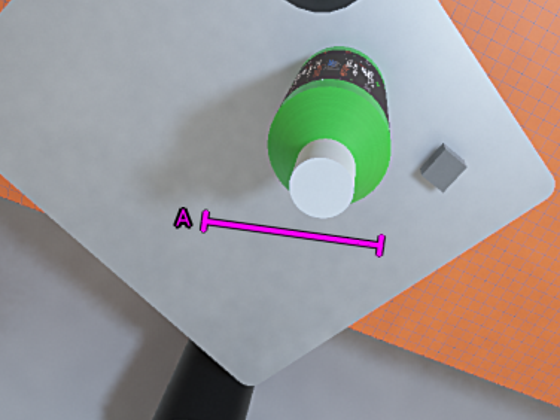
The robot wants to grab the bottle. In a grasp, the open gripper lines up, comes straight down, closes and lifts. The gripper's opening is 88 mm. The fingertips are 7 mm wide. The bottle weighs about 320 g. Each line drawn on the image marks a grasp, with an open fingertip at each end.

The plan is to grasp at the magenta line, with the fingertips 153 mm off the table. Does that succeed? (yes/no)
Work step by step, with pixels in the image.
Open fingertips: [204, 221] and [380, 245]
Way in: clear.
Between the pads: nothing. They close 18 mm to the side of it.
Answer: no
